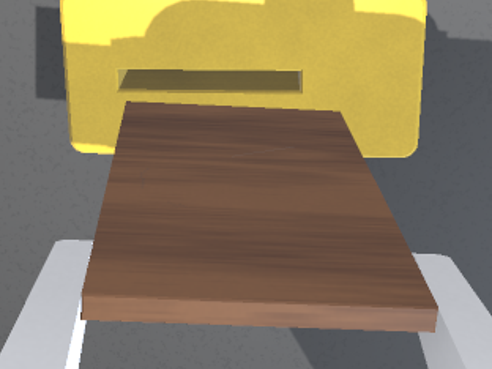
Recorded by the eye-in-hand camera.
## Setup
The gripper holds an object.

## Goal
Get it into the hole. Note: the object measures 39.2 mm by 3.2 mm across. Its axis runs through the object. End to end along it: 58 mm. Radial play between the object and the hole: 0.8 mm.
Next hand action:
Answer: Swing the object's rear end 5° left and 3° away from the camera, pivoting on its leading end. Turn it 4° counterclockwise, as seen from its rear end. Shift the object 5.8 mm left and 6.4 mm away from the camera. Then slide it straight in.
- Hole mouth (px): [208, 80]
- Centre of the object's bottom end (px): [233, 114]
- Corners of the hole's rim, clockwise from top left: [117, 70], [300, 71], [300, 91], [118, 90]
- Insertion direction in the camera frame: [0.06, -0.27, 0.96]
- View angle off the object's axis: 22°
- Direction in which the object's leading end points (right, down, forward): [-0.03, -0.23, 0.97]
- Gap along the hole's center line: 29.7 mm
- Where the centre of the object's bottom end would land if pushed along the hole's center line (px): [237, 57]
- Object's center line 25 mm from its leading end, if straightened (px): [227, 182]
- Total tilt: 6°
